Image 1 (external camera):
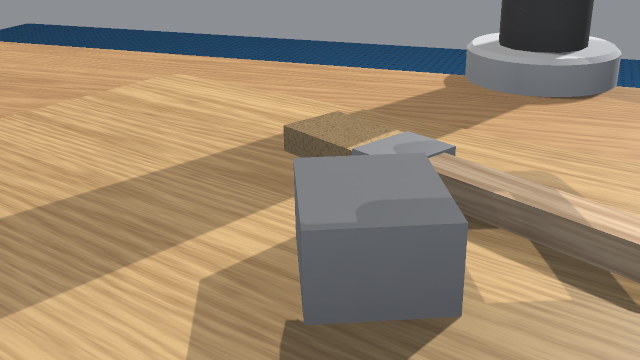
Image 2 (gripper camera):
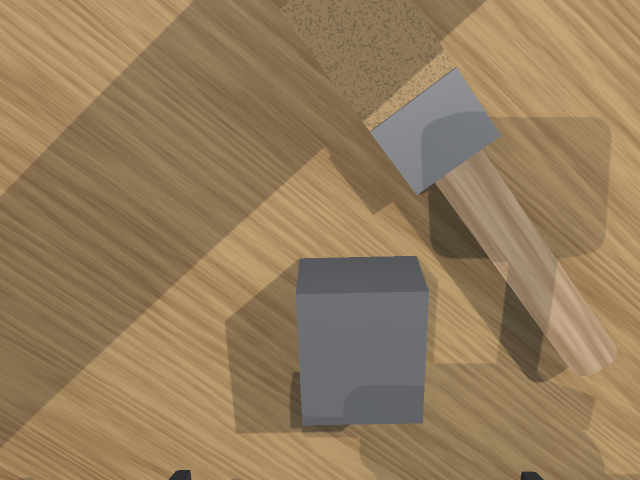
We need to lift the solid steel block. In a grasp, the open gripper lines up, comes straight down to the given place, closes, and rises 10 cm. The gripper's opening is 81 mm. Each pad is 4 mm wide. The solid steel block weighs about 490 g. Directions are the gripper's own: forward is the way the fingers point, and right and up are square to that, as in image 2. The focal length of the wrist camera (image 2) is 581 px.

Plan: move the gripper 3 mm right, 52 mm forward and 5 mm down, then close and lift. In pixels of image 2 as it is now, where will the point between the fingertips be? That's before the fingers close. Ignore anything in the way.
(357, 368)

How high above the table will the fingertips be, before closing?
32 mm

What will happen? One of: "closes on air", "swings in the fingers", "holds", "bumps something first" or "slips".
closes on air

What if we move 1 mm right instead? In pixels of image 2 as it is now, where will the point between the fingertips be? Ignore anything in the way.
(361, 475)

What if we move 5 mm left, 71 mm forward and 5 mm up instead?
(331, 314)
